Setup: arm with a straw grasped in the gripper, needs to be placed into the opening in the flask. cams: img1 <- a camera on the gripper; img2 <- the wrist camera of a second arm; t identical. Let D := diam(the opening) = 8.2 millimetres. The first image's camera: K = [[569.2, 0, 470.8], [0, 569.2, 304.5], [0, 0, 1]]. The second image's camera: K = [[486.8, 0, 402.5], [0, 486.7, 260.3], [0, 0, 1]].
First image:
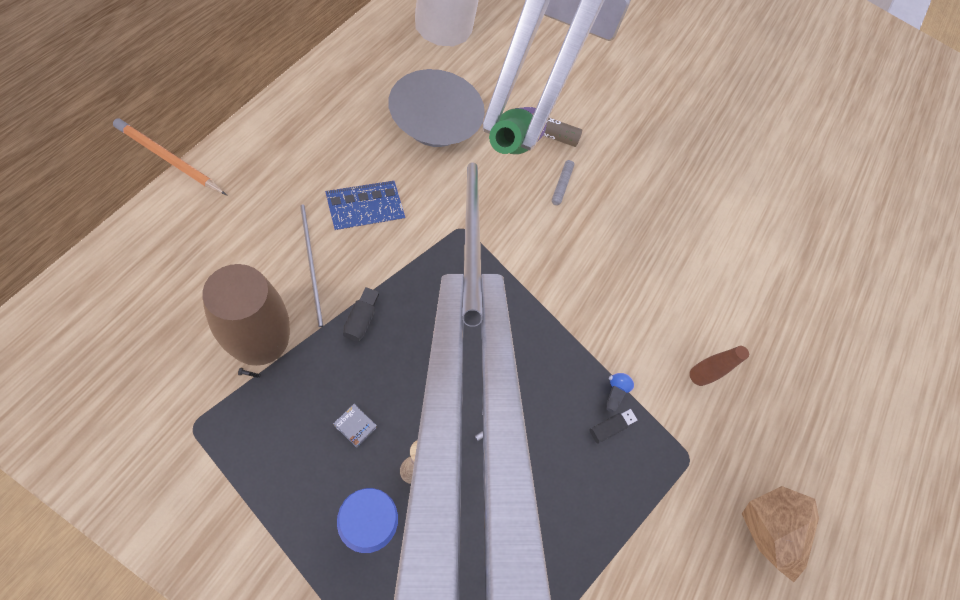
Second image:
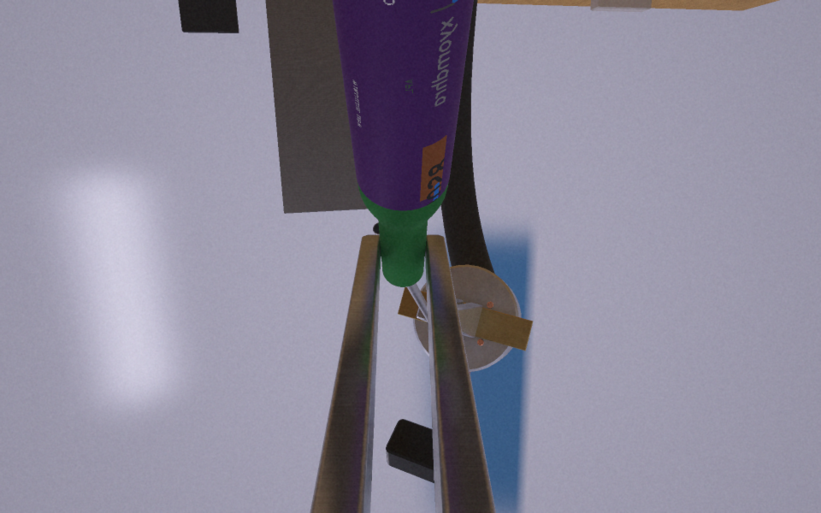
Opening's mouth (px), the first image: (505, 137)
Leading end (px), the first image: (472, 167)
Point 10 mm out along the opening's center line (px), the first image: (502, 138)
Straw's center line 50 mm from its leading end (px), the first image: (472, 204)
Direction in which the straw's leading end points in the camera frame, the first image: [0.00, -0.48, 0.88]
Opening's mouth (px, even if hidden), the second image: (403, 268)
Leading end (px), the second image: (379, 228)
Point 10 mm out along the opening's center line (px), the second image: (403, 281)
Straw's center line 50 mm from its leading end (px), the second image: (407, 278)
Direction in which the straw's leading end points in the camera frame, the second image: [-0.21, -0.38, -0.90]
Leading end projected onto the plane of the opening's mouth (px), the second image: (378, 225)
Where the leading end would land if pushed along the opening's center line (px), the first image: (473, 167)
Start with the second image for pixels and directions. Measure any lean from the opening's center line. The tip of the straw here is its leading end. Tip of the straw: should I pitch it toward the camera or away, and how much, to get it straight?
Away, 4°
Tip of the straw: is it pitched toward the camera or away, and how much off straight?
Toward, 4°
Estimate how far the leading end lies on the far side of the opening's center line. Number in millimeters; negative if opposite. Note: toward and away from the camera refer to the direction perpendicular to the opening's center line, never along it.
17.1
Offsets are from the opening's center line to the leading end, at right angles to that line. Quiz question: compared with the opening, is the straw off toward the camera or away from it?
Away from it
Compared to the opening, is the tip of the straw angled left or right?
Left.
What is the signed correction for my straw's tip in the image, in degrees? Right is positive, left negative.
12°
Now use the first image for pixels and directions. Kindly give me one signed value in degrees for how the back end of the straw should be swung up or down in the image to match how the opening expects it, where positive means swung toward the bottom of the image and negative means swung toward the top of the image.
-9°
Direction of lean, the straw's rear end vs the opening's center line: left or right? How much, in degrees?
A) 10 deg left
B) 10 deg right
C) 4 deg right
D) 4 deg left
B
